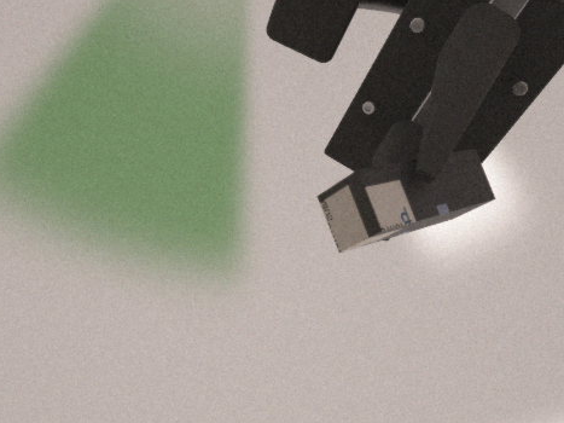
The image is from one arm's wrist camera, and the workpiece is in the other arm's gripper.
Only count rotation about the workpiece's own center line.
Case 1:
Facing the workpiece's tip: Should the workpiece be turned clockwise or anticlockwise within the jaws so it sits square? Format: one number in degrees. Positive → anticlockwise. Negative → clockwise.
22
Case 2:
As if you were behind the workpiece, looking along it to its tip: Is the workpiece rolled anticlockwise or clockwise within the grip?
Anticlockwise
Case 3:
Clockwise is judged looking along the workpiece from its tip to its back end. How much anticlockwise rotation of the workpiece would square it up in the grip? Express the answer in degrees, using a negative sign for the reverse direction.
22
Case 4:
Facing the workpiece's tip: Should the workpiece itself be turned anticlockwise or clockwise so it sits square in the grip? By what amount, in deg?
Anticlockwise, 22°
